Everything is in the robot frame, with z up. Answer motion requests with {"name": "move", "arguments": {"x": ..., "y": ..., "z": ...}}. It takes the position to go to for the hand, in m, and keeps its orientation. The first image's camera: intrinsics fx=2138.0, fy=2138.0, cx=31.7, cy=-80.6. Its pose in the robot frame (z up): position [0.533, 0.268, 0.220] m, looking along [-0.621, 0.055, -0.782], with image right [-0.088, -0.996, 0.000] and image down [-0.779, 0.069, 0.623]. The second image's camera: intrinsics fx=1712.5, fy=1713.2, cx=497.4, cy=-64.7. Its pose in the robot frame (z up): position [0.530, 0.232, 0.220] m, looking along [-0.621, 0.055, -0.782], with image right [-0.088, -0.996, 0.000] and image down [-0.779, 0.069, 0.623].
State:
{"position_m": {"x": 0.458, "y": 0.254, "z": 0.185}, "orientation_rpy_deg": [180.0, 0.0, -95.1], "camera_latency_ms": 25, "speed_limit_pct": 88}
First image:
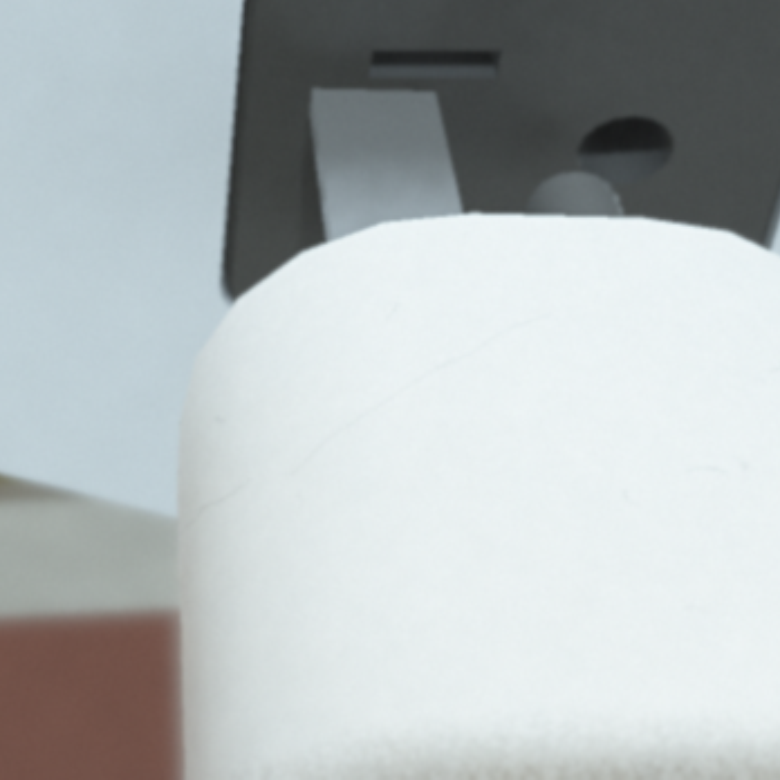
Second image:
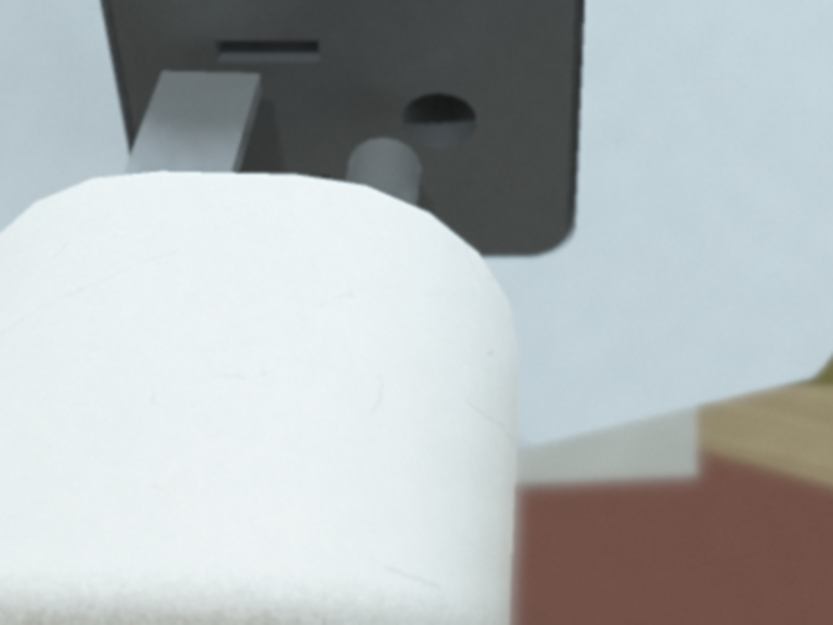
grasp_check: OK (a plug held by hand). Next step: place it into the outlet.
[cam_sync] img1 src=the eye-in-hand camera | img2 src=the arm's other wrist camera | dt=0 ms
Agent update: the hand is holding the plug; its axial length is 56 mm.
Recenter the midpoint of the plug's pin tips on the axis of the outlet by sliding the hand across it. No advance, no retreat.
{"name": "move", "arguments": {"x": 0.458, "y": 0.250, "z": 0.185}}
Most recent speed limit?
88%
